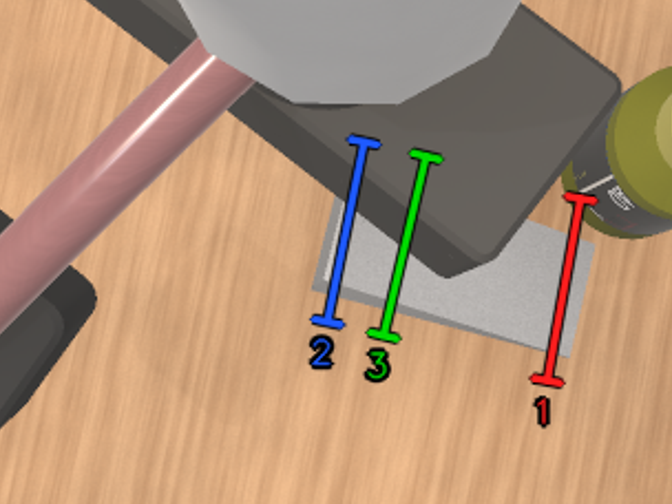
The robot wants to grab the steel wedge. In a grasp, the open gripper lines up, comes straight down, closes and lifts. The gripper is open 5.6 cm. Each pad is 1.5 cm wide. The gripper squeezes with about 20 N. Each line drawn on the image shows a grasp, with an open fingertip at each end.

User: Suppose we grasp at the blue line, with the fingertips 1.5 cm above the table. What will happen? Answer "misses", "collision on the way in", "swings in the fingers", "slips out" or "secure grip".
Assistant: secure grip
